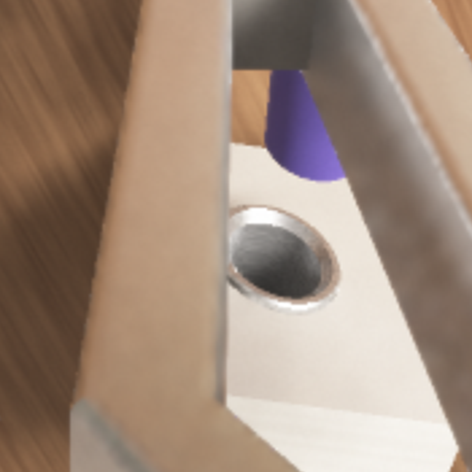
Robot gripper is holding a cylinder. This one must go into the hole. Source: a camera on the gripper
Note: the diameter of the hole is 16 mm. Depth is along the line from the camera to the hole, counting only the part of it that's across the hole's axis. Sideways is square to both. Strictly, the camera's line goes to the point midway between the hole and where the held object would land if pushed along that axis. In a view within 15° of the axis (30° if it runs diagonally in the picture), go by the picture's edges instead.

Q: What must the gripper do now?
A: Tilt the cylinder's back end 7° to the right and 8° further from the camera, pivoting on its tip. Move the cylinder 0.06 cm to the left and 0.07 cm nearer to the camera. Then push it straight in.
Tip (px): [312, 144]
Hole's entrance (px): [276, 251]
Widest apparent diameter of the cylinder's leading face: 100 px
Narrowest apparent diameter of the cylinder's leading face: 69 px
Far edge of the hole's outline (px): [285, 221]
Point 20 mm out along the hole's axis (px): [305, 156]
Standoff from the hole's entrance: 2.23 cm
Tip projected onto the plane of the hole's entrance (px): [281, 250]
